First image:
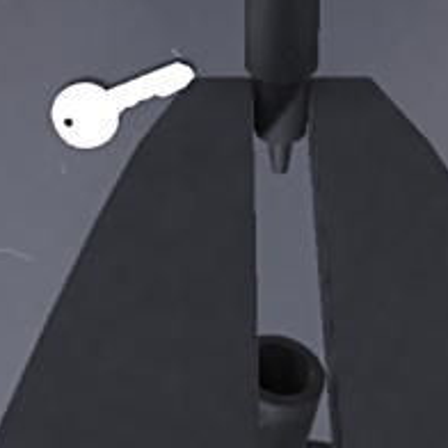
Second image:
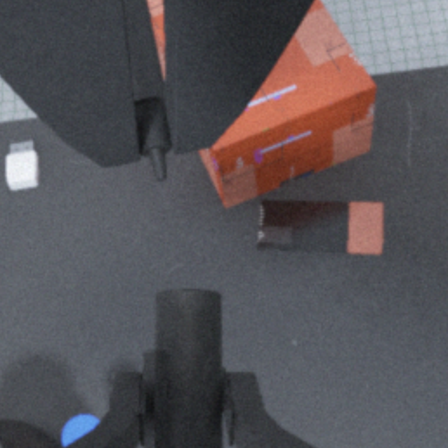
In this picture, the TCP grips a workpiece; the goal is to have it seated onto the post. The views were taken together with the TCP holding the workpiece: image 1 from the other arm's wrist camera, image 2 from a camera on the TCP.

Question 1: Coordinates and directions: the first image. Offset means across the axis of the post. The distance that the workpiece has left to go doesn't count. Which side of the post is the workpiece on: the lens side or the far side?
the lens side

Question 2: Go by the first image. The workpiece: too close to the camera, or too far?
Too close

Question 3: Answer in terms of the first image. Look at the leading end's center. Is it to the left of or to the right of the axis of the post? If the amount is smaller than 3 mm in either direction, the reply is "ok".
ok

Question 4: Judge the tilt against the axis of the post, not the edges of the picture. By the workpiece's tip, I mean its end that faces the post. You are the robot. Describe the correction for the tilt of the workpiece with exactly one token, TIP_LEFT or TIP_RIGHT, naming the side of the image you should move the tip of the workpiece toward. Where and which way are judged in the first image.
TIP_LEFT

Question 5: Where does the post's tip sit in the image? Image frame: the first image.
(279, 169)

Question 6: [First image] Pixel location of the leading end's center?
(279, 368)

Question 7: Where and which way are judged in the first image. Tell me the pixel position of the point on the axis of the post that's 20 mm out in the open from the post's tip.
(277, 293)

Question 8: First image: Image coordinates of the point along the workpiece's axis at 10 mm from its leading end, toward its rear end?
(263, 424)

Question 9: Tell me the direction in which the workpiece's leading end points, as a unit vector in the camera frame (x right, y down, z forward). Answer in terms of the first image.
[0.19, -0.87, -0.45]

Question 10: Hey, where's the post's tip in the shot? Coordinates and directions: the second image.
(162, 179)

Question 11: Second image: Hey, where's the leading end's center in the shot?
(188, 293)

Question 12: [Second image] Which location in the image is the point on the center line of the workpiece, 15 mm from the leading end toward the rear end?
(188, 376)

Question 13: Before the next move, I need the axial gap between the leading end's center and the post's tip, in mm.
24.7

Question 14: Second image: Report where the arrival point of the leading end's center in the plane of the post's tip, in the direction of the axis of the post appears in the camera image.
(162, 166)

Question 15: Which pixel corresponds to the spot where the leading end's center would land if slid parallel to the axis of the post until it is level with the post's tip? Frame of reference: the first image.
(281, 213)

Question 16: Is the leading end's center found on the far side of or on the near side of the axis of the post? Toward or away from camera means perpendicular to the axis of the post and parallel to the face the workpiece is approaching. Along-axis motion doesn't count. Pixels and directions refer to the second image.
Near side

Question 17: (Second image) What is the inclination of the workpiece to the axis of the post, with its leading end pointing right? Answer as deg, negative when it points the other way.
11

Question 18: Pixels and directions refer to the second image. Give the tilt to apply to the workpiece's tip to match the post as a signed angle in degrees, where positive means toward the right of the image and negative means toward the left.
-11°
